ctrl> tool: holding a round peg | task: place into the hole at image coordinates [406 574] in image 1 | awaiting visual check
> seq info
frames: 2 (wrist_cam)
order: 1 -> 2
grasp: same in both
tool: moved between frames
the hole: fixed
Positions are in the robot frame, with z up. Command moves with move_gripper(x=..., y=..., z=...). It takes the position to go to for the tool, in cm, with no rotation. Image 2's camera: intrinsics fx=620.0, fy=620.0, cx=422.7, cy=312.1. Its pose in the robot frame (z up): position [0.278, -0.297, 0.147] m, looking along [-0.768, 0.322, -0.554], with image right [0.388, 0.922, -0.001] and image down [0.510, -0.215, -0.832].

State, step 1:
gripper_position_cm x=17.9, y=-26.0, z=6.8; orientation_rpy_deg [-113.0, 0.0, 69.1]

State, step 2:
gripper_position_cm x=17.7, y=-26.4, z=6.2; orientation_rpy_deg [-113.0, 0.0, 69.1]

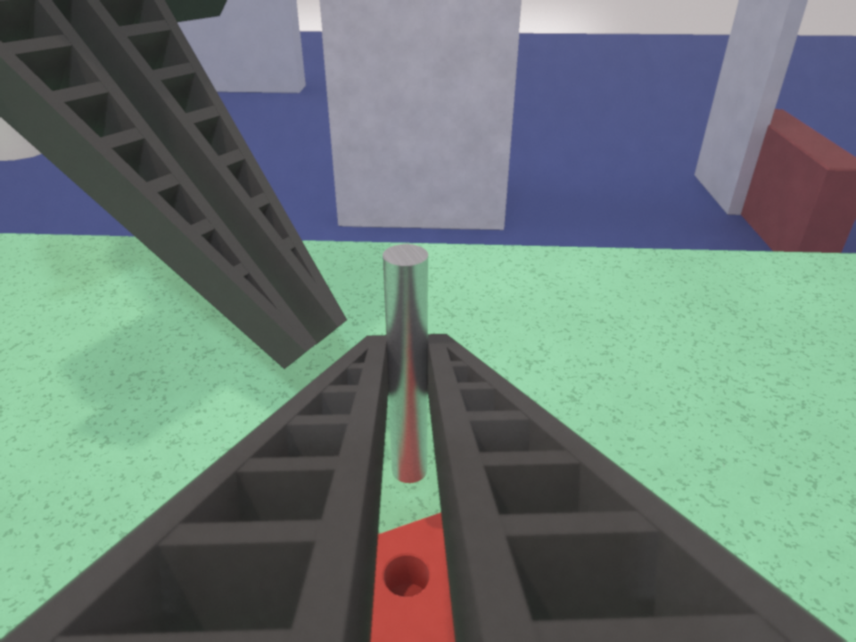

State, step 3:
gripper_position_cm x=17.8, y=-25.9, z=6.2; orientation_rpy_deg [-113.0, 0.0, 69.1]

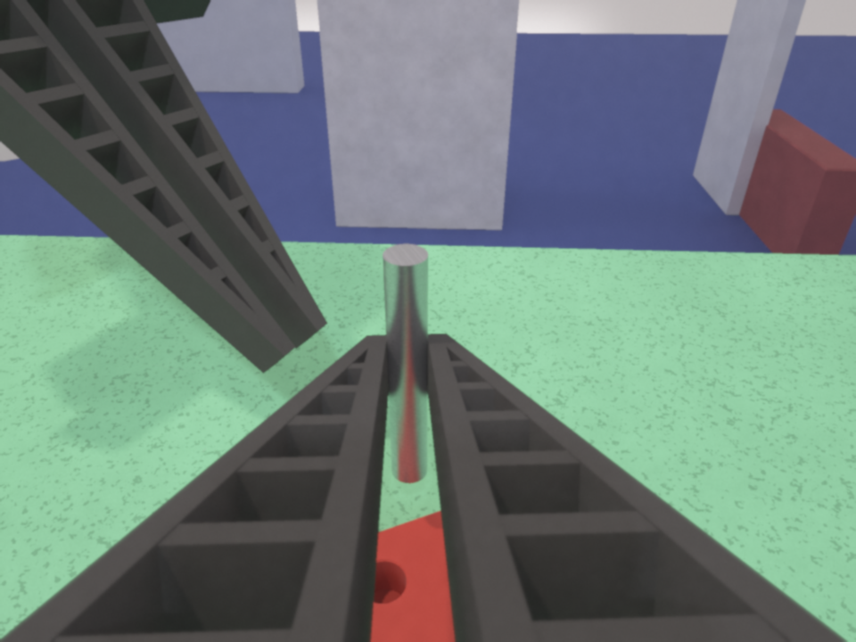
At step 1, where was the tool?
x=17.9, y=-26.0, z=6.8
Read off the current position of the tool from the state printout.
x=17.8, y=-25.9, z=6.2
